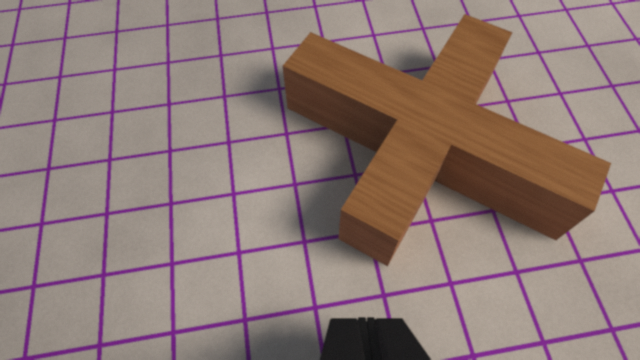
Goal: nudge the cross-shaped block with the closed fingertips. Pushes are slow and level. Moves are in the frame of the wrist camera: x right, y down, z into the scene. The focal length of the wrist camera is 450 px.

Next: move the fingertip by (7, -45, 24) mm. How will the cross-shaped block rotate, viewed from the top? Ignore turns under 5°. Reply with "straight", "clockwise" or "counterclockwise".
clockwise

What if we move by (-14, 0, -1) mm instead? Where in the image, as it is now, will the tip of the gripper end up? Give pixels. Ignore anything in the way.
(306, 344)

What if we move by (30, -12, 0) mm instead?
(492, 295)

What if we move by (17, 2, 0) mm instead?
(436, 352)
